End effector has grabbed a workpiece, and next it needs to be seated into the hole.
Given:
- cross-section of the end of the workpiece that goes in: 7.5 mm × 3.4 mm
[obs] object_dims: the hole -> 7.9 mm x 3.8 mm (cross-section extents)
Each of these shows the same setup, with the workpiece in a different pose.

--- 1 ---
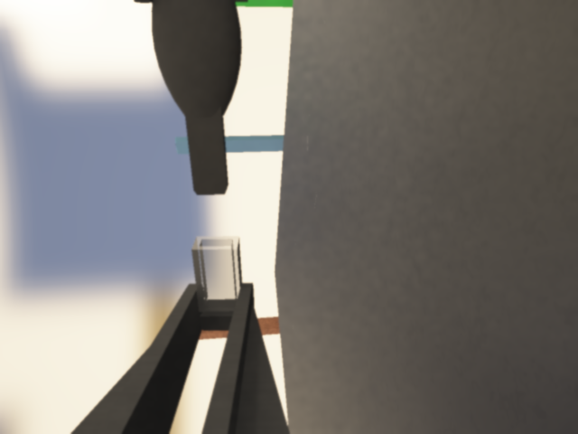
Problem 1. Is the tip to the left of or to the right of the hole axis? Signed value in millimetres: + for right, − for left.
0

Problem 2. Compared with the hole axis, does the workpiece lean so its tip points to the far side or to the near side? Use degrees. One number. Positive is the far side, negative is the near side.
0

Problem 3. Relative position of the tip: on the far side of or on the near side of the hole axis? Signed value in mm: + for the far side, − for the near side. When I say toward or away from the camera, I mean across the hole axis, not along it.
-3

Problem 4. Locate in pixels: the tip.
[211, 192]

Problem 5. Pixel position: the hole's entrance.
[216, 242]

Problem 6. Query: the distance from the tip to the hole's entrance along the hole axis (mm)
15 mm

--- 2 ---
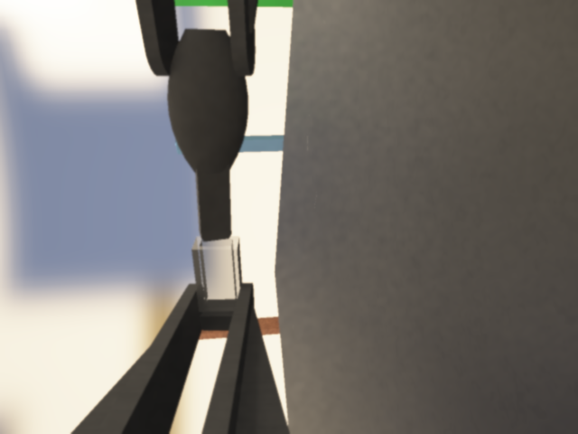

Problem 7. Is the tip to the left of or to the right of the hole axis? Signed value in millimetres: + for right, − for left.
0

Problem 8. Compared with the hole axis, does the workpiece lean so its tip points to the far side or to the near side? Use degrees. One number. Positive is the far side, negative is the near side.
1

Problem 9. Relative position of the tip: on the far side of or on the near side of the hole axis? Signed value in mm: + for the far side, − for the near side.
0

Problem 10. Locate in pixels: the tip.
[215, 237]

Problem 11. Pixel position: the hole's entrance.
[216, 242]

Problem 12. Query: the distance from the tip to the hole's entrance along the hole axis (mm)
1 mm

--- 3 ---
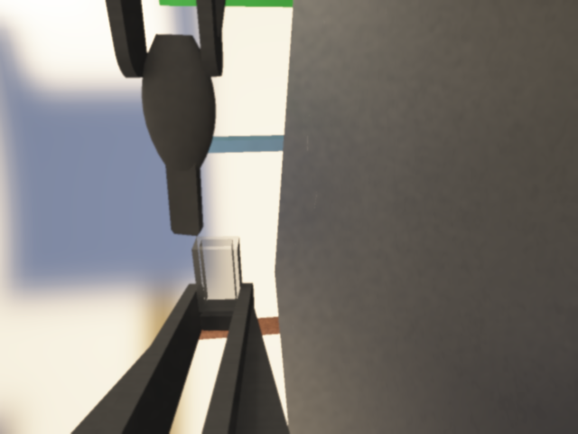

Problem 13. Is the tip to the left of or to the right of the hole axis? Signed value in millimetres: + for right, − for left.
-7

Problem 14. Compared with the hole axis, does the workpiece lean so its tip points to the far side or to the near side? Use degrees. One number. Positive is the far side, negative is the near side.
0

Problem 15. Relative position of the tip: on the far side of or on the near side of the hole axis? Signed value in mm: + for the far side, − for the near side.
7

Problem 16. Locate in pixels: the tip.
[187, 232]

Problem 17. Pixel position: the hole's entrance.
[216, 242]

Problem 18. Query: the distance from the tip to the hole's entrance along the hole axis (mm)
0 mm

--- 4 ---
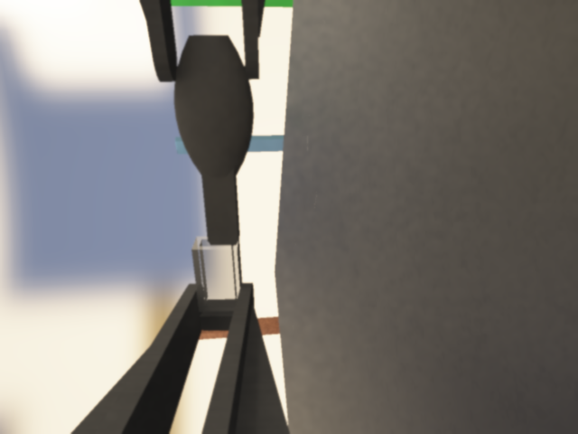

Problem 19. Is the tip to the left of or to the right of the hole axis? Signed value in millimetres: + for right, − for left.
2

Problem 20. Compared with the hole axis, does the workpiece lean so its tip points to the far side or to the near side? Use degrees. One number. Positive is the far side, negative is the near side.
-3

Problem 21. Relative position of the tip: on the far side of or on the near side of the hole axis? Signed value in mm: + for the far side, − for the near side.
-1

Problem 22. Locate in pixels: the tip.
[224, 242]

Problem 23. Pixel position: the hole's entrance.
[216, 242]

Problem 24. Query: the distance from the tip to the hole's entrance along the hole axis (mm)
0 mm

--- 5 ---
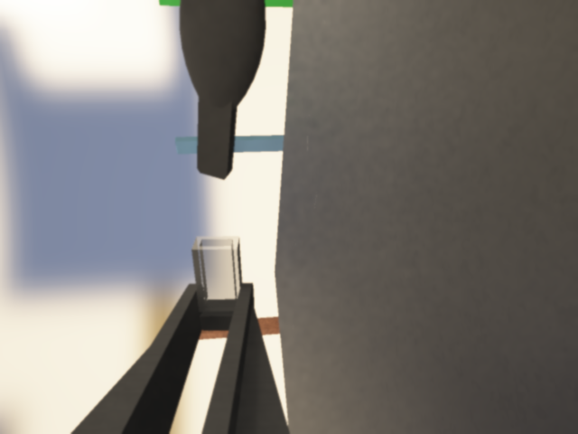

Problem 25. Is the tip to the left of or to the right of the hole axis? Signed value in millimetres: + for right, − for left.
1

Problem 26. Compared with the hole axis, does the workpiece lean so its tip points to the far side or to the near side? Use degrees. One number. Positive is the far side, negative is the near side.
13

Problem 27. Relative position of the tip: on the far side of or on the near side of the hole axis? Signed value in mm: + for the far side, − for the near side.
1

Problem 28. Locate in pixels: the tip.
[214, 173]

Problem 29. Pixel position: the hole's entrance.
[216, 242]

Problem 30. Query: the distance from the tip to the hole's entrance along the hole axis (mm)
17 mm

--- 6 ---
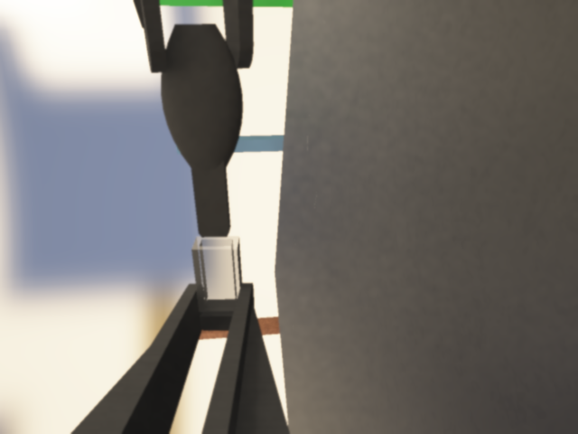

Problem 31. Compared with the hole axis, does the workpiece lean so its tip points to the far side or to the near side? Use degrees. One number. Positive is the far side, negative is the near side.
0

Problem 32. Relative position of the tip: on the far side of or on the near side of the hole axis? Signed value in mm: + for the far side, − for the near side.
0

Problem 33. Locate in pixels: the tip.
[215, 234]

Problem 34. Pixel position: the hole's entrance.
[216, 242]

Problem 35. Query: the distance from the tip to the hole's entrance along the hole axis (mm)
2 mm

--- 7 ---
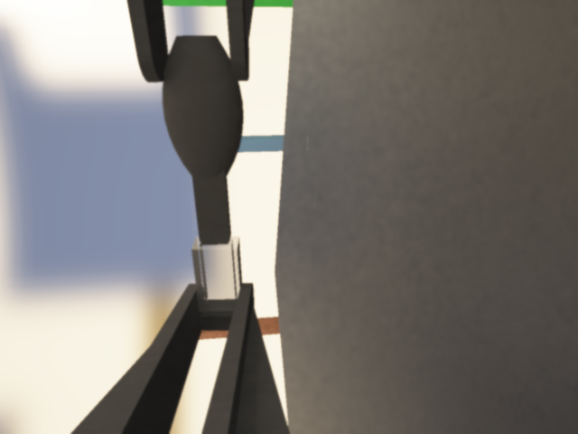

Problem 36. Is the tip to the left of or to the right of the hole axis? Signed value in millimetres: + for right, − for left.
0

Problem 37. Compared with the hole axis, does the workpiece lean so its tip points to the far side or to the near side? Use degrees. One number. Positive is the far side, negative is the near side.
0

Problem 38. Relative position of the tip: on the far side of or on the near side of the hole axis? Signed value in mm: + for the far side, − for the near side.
0

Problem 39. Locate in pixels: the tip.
[216, 242]

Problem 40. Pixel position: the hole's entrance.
[216, 242]

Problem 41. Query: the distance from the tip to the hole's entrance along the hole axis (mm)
0 mm
